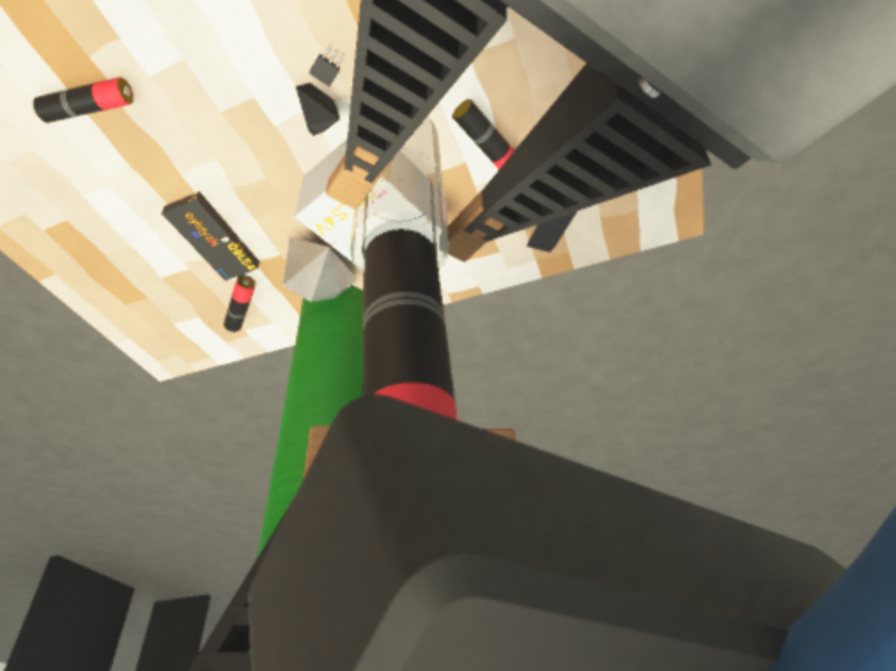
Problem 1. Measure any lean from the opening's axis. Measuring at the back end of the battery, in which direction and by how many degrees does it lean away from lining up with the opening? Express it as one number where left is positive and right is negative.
-2.1°
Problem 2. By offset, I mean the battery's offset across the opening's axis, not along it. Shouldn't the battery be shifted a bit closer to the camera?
No
